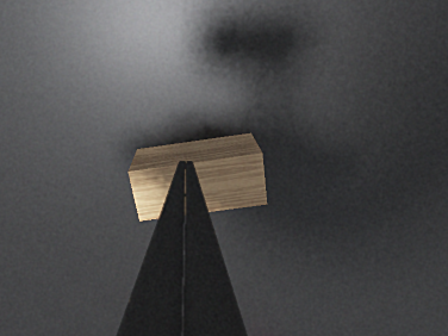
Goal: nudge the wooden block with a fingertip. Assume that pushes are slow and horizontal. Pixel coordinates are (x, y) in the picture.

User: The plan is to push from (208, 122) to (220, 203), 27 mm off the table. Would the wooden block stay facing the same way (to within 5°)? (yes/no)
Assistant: no
